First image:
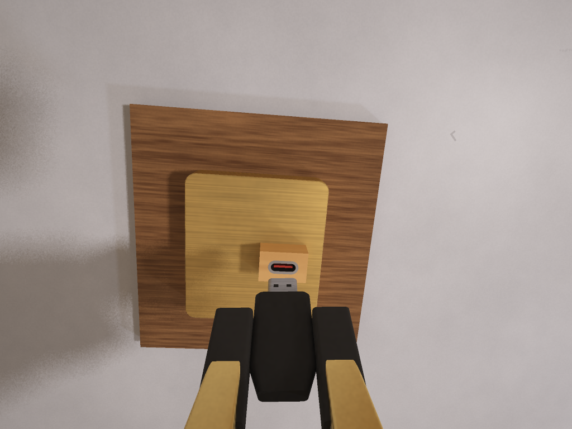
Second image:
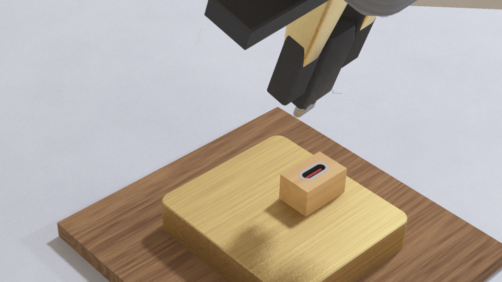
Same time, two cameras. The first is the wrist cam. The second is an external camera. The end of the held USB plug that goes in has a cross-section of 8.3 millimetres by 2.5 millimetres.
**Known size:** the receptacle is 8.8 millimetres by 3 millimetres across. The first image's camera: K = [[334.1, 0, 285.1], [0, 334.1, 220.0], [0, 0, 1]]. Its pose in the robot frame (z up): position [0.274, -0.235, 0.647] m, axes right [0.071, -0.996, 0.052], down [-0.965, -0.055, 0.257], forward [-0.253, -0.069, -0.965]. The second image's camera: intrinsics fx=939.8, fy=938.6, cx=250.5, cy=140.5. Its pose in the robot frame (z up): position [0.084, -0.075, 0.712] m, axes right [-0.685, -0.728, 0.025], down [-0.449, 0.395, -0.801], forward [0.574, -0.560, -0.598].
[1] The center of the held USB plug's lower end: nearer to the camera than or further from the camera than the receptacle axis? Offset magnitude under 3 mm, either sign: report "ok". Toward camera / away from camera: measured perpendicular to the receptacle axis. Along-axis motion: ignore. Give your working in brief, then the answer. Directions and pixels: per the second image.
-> The second image: leading end at (303, 110), receptacle at (313, 171)
The first image: leading end at (282, 280), receptacle at (283, 267)
Let g be the gap along the axis, d the offset away from the second image's camera, and s the offset to the right in the second image
s ≈ -4.4 mm
In the second image it looks 17.3 mm out along the axis: 0.78 g + 0.62 d + 0.01 s = 17.3
In the first image it looks -0.7 mm across the axis (right is positive): 0.86 d + 0.52 s = -0.7
Solving: g = 20.8 mm, d = 1.8 mm
=> ok
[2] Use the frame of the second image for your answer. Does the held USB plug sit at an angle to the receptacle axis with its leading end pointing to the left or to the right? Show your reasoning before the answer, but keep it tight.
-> Leading end at (303, 110)
30 mm back along its center line: (334, 37)
If it were straight, that would be at (310, 18)
The difference has a component of 25.6 px to the right
At about 3.77 px/mm, that's 25.6 / 3.77 = 6.8 mm
Its rear end leans asin(6.8 / 30) = 13° that way, so its leading end points to the left
=> Left
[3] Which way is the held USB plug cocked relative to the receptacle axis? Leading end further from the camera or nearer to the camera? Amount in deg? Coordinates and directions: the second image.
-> 13° further
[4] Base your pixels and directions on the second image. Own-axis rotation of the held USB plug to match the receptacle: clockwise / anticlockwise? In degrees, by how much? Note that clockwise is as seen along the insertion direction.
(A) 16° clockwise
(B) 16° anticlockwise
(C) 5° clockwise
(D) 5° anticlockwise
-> C
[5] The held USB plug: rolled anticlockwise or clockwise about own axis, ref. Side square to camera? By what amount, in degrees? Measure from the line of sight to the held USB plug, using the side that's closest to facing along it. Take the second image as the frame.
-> 25° clockwise
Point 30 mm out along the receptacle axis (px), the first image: (288, 311)
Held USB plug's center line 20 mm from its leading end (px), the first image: (282, 338)
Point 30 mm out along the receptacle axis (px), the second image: (320, 87)
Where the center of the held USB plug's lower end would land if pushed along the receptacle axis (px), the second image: (299, 166)
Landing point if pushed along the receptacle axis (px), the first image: (279, 255)
